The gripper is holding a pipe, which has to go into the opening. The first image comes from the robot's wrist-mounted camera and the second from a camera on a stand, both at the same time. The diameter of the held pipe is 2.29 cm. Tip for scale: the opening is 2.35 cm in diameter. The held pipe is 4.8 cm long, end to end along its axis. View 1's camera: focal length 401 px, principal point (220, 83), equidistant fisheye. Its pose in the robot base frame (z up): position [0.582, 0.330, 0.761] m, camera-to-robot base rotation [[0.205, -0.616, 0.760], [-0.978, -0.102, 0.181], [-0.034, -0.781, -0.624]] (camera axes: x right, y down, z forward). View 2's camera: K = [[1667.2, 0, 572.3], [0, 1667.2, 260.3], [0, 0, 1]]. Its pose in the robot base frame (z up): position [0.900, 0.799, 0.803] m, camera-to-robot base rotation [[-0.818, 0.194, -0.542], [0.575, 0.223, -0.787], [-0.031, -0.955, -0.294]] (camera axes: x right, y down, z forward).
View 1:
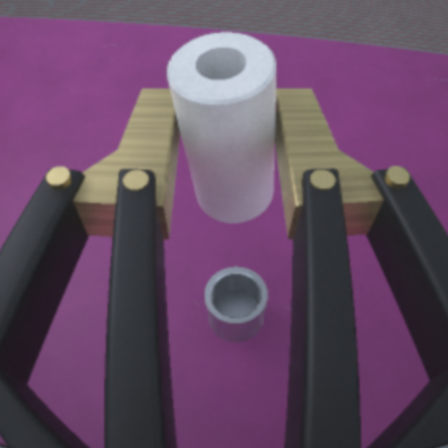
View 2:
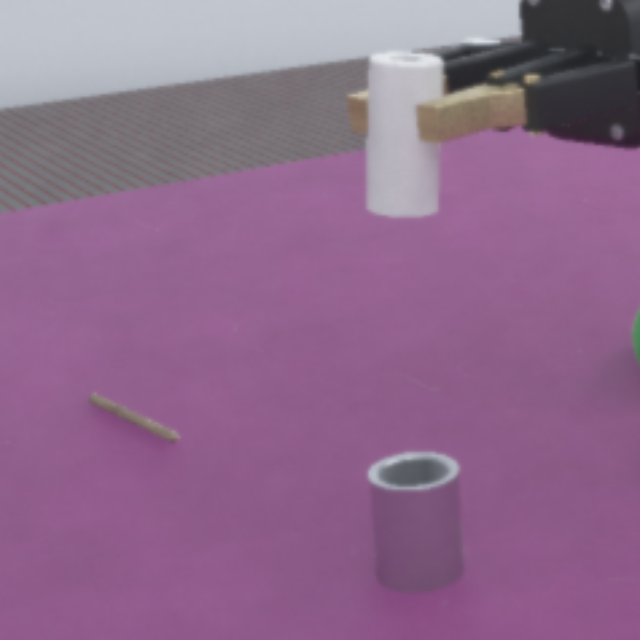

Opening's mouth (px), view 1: (236, 294)
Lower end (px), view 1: (234, 188)
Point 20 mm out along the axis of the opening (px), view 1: (235, 278)
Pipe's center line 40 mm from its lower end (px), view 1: (223, 90)
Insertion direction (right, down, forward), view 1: [0.03, 0.78, 0.62]
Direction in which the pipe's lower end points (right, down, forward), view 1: [0.08, 0.73, 0.67]
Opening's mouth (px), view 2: (413, 470)
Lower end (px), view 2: (402, 207)
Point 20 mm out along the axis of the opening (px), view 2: (410, 415)
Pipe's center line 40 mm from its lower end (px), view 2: (405, 83)
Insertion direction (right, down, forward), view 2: [0.03, 0.96, 0.29]
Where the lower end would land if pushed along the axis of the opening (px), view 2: (419, 468)
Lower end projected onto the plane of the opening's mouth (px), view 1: (235, 298)

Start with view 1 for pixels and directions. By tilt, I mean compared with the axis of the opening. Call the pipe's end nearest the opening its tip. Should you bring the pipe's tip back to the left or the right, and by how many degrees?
The left, 3°

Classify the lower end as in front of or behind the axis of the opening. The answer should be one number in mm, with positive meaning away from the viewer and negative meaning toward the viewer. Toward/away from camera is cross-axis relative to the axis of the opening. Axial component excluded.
-2.3

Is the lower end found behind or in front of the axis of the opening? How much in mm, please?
In front, 2.3 mm

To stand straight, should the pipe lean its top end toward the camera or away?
away

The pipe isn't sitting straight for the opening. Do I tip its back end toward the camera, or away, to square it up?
Away
